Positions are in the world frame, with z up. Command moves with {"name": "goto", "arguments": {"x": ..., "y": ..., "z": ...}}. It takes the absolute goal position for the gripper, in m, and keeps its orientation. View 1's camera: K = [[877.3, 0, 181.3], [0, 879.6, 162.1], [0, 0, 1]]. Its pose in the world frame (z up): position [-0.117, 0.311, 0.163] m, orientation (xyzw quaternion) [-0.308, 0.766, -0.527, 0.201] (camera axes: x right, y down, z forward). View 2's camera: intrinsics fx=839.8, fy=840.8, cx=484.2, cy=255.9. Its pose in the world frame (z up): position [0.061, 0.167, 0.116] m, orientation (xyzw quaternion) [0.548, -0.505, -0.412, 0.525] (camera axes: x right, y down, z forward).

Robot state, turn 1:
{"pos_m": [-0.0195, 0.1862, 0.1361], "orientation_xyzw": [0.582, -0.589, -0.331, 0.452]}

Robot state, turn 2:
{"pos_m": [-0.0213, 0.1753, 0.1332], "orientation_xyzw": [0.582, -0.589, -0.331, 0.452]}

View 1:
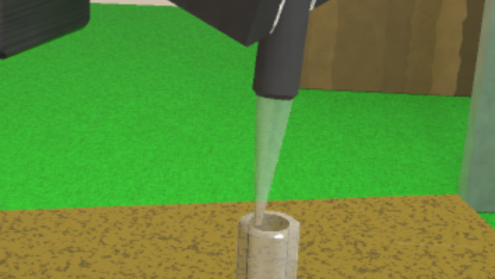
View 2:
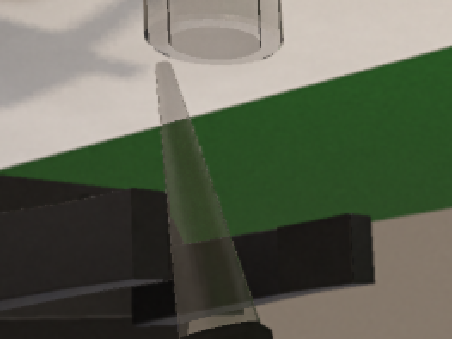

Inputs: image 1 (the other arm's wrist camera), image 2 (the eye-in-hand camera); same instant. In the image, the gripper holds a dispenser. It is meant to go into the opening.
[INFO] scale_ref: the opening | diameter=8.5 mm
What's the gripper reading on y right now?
0.1753 m
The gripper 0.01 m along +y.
{"name": "goto", "arguments": {"x": -0.0213, "y": 0.1853, "z": 0.1332}}
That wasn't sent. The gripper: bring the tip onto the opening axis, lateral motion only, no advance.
{"name": "goto", "arguments": {"x": -0.0204, "y": 0.1703, "z": 0.1332}}
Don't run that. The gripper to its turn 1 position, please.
{"name": "goto", "arguments": {"x": -0.0195, "y": 0.1862, "z": 0.1361}}
